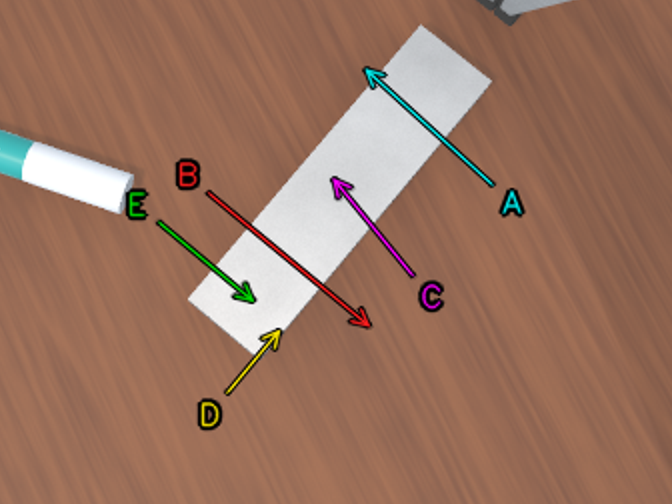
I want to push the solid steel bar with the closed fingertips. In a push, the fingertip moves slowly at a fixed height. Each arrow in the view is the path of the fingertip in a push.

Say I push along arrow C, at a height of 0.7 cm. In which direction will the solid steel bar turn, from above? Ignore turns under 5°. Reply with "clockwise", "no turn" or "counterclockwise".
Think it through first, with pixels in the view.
The push goes from (412, 275) to (334, 180).
In the view, it goes mostly up.
The center of mass is at (340, 191).
The push's line passes through the center of mass.
Pushing up, through the center of mass, slides it with almost no turn.
Answer: no turn
